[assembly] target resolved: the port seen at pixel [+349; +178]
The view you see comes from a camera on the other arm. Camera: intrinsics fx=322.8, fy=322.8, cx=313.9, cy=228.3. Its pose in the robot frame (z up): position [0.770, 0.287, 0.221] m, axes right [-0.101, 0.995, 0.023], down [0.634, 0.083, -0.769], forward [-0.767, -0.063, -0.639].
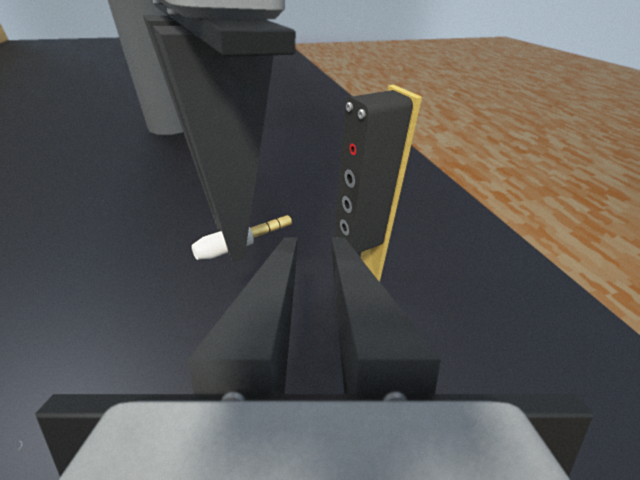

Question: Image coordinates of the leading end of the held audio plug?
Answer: (289, 219)
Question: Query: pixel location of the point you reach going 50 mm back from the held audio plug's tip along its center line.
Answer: (216, 244)
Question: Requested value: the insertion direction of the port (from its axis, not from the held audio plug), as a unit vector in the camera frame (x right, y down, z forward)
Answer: [0.88, -0.29, 0.38]
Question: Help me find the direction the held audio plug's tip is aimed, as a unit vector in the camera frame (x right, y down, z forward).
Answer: [0.80, -0.30, 0.53]
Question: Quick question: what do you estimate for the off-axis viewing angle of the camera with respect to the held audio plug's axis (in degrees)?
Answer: 62°
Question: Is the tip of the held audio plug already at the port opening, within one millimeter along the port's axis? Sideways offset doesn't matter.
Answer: No
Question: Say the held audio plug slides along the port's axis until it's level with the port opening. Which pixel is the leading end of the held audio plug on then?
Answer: (346, 202)
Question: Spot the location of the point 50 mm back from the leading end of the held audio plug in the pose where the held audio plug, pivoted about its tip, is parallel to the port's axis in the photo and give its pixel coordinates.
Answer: (213, 242)
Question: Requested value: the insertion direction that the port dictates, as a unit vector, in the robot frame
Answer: [-0.56, 0.83, 0.00]
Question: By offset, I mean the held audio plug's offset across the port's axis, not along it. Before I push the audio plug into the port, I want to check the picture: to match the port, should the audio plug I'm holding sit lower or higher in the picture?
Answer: higher
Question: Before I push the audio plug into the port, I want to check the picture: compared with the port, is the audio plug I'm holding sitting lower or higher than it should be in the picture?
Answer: lower
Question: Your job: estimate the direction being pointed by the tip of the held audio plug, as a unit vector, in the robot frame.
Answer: [-0.67, 0.73, -0.09]
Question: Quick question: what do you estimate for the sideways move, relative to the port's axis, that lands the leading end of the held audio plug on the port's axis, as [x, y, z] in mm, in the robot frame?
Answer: [0.9, 0.6, 20.2]
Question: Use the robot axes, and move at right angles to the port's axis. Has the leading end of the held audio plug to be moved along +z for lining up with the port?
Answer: Yes
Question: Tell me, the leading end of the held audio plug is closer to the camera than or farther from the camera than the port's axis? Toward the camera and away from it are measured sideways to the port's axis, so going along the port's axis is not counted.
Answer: Farther
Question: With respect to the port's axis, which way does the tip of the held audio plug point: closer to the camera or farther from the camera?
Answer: Farther
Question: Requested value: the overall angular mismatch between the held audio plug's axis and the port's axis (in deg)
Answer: 10°
